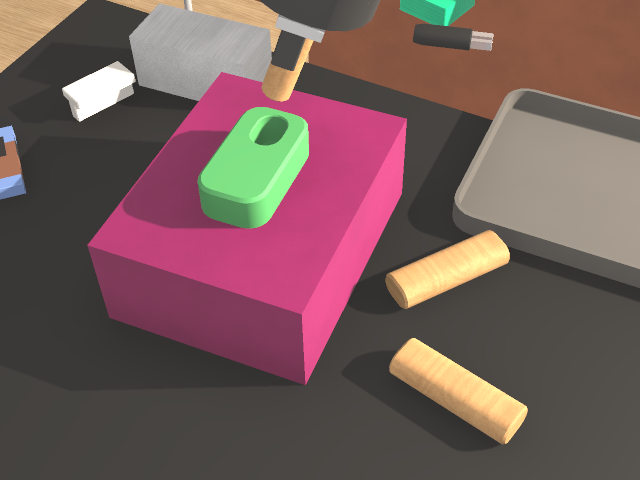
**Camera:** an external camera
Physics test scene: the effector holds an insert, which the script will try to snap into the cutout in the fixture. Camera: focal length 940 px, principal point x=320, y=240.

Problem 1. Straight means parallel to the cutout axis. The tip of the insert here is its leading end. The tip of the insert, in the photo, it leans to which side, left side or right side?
left
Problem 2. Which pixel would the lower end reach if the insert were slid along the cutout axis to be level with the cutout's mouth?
x=278, y=119
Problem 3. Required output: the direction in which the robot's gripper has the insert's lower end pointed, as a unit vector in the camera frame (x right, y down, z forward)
[-0.34, 0.65, 0.68]
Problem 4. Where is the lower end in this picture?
x=276, y=88
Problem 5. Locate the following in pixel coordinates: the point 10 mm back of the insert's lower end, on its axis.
x=282, y=73
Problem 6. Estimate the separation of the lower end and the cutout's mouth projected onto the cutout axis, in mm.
21 mm
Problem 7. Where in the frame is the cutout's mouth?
x=269, y=129
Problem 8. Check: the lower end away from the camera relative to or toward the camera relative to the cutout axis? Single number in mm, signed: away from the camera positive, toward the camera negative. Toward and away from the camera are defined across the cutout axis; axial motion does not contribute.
8
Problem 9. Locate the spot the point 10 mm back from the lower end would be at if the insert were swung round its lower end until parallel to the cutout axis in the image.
x=275, y=73
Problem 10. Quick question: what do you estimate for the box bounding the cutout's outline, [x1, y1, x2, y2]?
[250, 115, 287, 144]
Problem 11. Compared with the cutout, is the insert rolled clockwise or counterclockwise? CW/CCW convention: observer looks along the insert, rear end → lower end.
counterclockwise
